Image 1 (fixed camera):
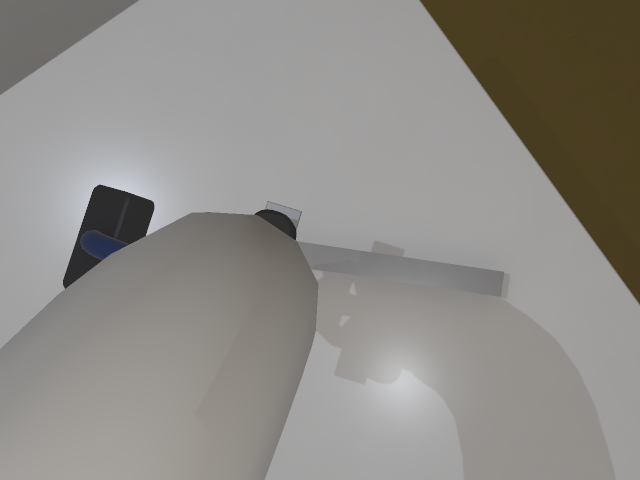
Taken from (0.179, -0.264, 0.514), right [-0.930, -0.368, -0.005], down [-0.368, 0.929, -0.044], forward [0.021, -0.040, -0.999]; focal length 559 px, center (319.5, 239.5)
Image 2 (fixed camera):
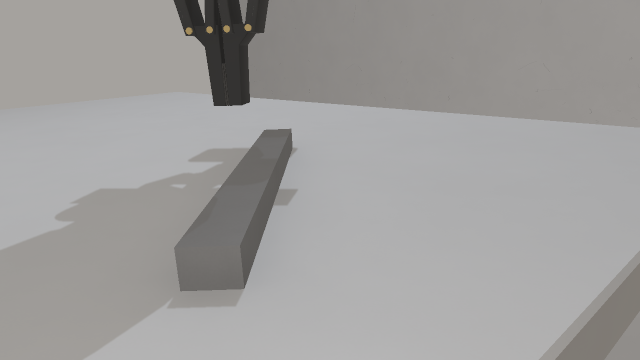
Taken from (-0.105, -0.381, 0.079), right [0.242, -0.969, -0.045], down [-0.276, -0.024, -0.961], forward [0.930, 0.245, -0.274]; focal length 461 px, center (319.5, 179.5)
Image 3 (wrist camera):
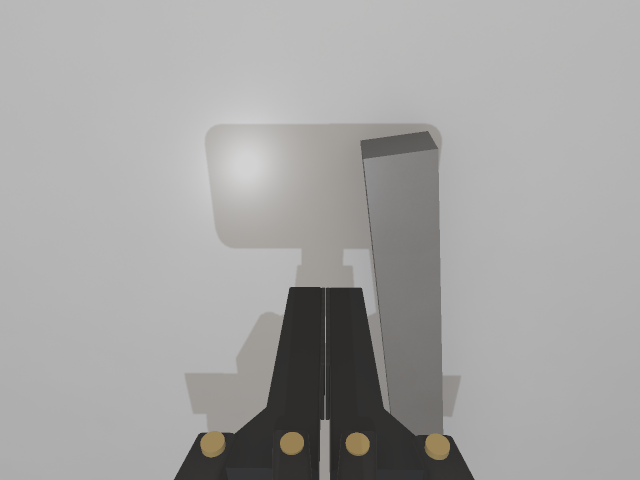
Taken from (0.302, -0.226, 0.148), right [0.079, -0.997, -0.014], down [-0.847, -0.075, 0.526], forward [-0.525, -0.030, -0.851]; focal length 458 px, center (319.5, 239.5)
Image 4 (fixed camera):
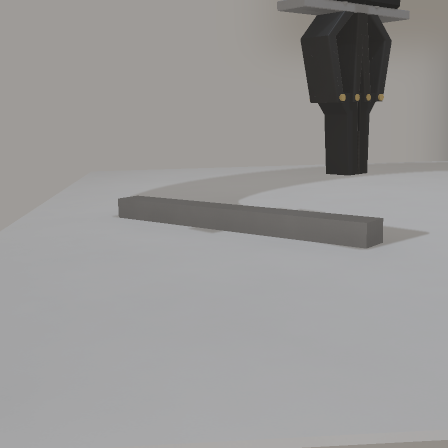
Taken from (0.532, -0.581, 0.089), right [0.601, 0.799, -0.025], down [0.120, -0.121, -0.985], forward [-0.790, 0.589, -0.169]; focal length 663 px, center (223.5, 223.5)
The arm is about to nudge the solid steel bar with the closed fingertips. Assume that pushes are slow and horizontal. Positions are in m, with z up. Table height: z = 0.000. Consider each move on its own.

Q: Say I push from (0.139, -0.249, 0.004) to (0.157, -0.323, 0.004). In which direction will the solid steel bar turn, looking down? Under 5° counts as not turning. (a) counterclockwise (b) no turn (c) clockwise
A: c

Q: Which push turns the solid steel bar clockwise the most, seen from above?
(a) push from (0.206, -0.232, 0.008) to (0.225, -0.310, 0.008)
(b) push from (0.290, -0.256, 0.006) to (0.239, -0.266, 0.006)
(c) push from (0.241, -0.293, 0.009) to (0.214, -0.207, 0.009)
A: (a)

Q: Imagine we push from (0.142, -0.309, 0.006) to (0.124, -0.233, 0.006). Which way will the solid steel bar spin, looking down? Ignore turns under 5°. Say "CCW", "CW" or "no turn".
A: CW

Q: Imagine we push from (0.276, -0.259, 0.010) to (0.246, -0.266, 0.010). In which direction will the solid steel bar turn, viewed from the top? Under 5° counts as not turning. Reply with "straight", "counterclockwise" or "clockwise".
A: straight

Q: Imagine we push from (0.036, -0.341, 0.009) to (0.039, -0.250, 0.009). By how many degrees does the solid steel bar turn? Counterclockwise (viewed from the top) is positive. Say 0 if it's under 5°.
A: -28

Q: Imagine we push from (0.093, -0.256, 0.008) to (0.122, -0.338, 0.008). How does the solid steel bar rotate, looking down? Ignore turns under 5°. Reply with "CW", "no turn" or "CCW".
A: CCW

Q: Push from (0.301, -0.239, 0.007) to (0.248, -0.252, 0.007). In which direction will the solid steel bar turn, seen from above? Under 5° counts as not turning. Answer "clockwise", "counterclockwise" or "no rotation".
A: no rotation

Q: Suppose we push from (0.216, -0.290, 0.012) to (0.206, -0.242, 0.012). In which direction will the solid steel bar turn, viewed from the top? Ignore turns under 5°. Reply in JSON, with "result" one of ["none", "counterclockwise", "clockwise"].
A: {"result": "counterclockwise"}

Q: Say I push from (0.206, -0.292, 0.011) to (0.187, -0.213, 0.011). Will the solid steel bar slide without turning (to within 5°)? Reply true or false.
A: false
